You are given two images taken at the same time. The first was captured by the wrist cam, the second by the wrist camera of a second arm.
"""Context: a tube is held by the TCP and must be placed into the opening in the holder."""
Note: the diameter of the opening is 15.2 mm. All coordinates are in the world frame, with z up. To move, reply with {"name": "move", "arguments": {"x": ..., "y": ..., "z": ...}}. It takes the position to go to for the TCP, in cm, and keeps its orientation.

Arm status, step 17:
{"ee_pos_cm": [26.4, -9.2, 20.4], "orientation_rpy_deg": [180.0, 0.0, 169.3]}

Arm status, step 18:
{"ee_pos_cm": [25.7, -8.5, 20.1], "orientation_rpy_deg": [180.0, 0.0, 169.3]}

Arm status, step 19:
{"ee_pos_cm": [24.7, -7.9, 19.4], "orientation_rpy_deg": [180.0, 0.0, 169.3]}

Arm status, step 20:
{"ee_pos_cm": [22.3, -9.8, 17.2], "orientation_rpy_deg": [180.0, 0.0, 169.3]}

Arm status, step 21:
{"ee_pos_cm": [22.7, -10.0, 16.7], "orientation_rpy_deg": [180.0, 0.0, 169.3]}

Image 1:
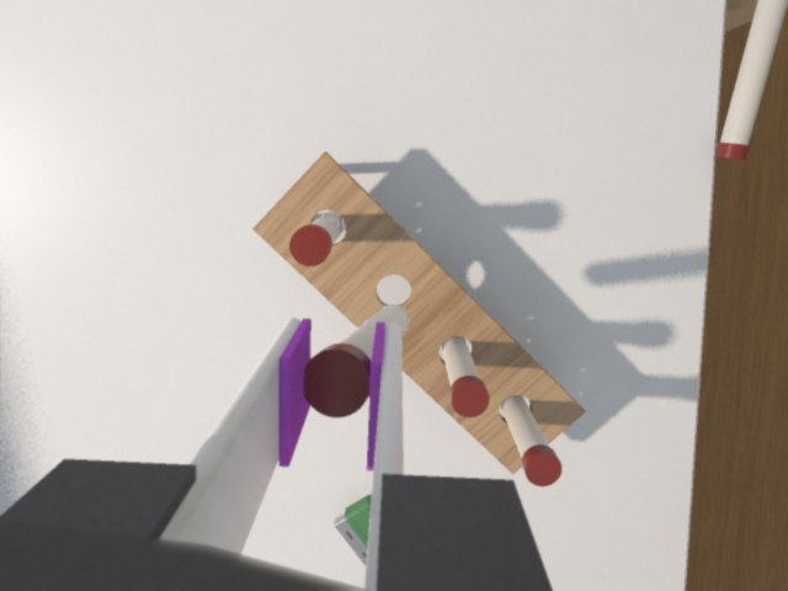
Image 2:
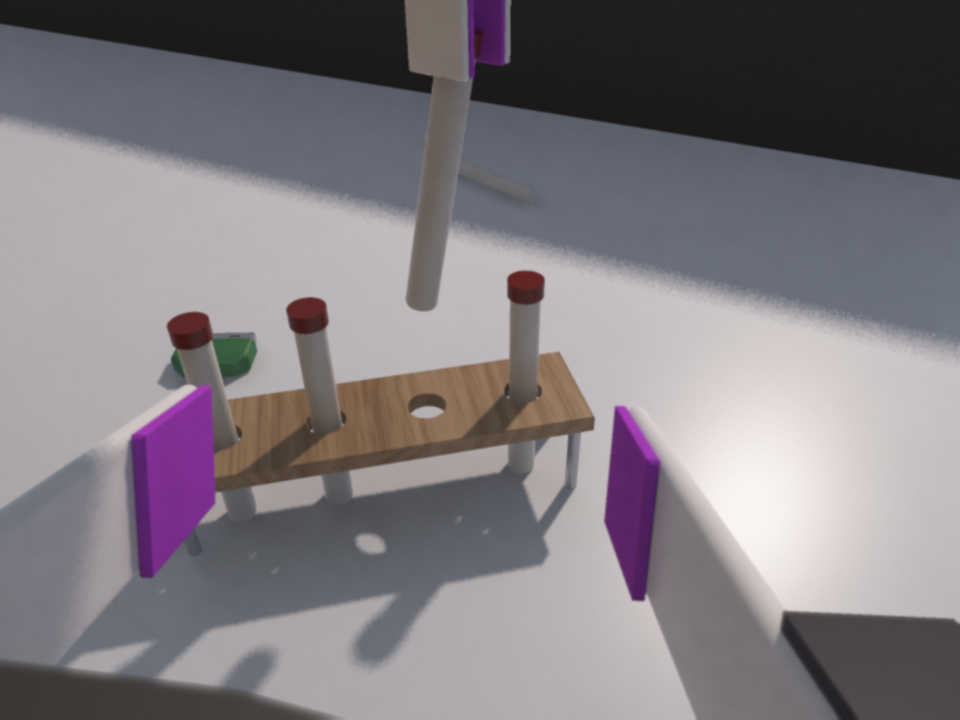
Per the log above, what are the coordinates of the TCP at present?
[22.7, -10.0, 16.7]
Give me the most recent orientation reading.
[180.0, 0.0, 169.3]
